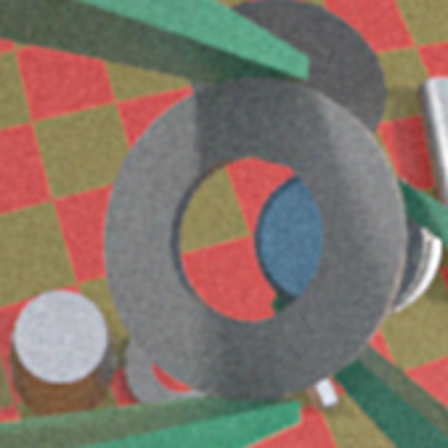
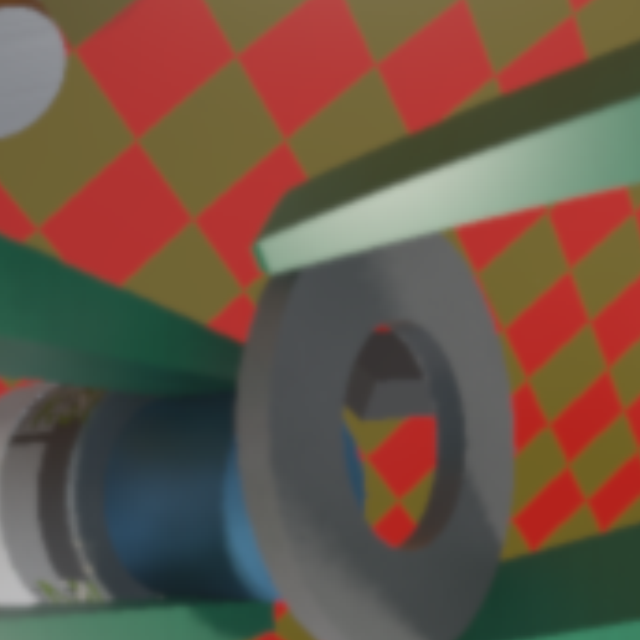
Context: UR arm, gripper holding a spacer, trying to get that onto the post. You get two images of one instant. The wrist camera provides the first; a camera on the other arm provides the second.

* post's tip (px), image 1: [319, 239]
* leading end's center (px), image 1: [253, 239]
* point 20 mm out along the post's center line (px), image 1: [290, 236]
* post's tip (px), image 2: [311, 492]
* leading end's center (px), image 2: [377, 436]
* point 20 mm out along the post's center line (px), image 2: [456, 488]
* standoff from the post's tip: 3.1 mm
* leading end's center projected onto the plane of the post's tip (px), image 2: [356, 437]
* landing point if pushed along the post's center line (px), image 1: [258, 239]
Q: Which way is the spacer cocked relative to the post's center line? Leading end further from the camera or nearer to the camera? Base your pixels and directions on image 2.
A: nearer
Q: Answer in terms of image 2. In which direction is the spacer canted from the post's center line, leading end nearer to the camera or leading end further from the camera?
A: nearer
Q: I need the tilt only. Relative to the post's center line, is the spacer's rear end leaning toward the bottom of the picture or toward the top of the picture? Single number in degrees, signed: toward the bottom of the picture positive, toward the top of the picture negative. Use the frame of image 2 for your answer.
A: -1
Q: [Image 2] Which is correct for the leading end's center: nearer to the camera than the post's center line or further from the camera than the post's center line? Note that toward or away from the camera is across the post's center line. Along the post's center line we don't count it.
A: further
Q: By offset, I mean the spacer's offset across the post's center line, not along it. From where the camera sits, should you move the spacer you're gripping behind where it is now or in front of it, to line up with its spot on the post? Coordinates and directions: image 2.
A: In front
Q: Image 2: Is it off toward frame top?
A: Yes
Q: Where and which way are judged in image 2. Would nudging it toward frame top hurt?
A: Yes
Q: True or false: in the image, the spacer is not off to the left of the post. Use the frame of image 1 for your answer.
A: False
